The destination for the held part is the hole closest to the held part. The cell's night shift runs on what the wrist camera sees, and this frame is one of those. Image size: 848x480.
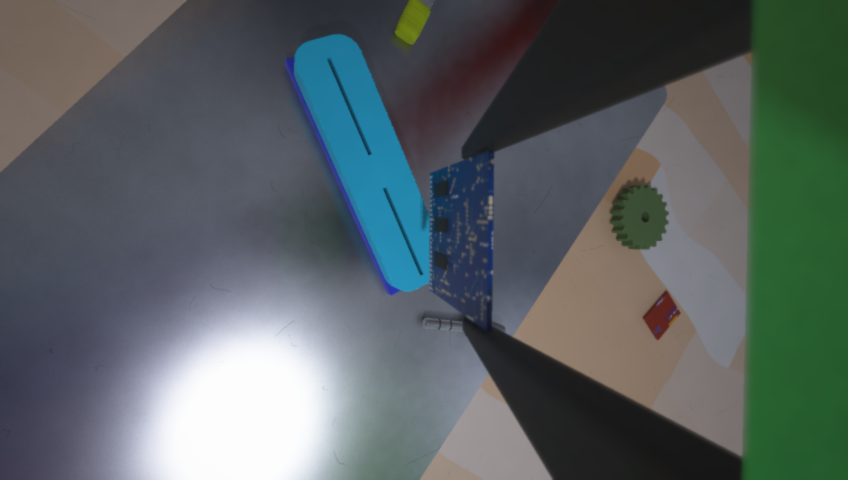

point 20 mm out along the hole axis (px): (415, 232)
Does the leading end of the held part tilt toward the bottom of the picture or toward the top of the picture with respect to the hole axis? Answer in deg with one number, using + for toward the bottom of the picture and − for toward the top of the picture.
-3
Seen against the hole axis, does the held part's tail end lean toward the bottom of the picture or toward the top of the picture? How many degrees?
down, 3°
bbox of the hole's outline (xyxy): [383, 187, 423, 275]
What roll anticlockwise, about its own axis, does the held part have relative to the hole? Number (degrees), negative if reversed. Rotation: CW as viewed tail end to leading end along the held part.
-23
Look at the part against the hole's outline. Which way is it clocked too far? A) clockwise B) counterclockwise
A
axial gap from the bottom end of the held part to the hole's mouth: 41.8 mm
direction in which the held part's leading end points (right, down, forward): [-0.25, -0.06, 0.97]
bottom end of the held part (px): (431, 232)
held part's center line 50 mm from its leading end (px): (475, 239)
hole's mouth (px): (403, 232)
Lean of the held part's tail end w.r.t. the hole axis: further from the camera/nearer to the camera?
nearer
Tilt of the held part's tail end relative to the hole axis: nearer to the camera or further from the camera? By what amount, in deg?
nearer, 5°
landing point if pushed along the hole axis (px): (403, 232)
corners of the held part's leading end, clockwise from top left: (429, 174), (433, 174), (432, 288), (429, 288)
